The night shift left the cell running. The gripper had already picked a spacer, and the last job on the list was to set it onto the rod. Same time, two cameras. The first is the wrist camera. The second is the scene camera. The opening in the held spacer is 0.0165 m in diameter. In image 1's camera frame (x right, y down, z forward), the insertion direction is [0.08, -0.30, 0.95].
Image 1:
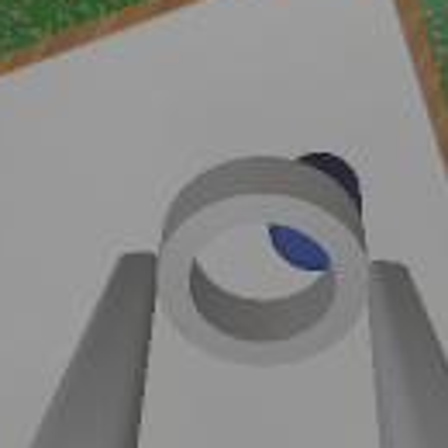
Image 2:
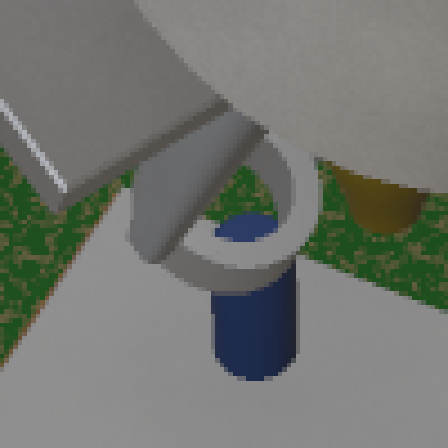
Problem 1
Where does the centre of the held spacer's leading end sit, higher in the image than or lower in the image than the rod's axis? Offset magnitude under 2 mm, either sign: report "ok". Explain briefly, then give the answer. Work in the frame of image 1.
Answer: Leading end at (263, 243), rod at (314, 226)
Gap along the axis ≈ 10.5 mm
Pushed straight on, it lands at (269, 224)
Its miss has a component of 2.0 px toward the top of the picture
Scale that way ≈ 7.86 px/mm
Offset = 2.0 / 7.86 = 0.3 mm
Final answer: ok
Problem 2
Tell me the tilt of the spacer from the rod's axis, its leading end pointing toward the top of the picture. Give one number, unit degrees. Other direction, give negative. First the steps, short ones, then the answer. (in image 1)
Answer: Leading end at (263, 243)
10 mm back along its center line: (262, 296)
If it were straight, that would be at (256, 265)
The difference has a component of 32.4 px toward the bottom of the picture
At about 8.9 px/mm, that's 32.4 / 8.9 = 3.6 mm
Its back end leans asin(3.6 / 10) = 21° that way, so its leading end points toward the top of the picture
Final answer: 21
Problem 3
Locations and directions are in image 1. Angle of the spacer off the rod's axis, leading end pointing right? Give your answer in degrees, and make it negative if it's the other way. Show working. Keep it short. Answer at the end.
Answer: Leading end at (263, 243)
10 mm back along its center line: (262, 296)
If it were straight, that would be at (256, 265)
The difference has a component of 5.6 px right
At about 9.13 px/mm, that's 5.6 / 9.13 = 0.6 mm
Its back end leans asin(0.6 / 10) = 3° that way, so its leading end points left
Final answer: -3
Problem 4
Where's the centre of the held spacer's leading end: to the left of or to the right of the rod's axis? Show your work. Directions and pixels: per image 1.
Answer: Leading end at (263, 243), rod at (314, 226)
Gap along the axis ≈ 10.5 mm
Pushed straight on, it lands at (269, 224)
Its miss has a component of 45.2 px left
Scale that way ≈ 7.96 px/mm
Offset = 45.2 / 7.96 = 5.7 mm
Final answer: left
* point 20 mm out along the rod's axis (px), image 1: (308, 267)
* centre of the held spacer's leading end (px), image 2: (217, 211)
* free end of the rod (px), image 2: (252, 242)
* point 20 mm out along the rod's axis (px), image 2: (248, 138)
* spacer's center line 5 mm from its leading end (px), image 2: (227, 193)
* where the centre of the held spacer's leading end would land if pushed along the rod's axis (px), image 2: (220, 264)
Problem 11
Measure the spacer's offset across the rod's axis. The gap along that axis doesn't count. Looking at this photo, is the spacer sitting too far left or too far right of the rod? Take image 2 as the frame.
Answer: It's sitting too far left.
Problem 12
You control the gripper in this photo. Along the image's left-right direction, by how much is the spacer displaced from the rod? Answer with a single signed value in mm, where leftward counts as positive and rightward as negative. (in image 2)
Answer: +4.4 mm
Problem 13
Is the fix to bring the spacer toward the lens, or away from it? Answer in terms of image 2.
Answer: Away from the lens, 3.6 mm.
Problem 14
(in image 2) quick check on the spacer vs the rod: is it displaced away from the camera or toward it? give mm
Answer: toward the camera, 3.6 mm
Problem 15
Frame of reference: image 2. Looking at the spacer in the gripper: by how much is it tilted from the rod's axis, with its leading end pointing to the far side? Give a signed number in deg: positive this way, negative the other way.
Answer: 14
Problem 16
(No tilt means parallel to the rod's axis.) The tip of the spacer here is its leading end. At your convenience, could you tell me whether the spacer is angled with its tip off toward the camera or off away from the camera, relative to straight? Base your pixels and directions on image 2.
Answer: Away
